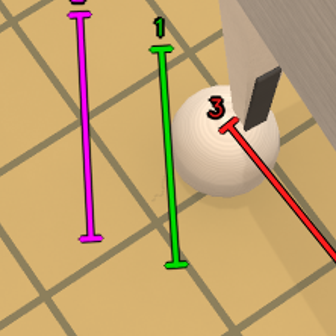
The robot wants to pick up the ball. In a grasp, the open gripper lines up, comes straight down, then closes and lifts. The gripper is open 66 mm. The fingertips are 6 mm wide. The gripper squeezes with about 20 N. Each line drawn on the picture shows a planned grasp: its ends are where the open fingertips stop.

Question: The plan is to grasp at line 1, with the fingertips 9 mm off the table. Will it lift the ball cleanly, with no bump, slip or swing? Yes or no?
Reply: No
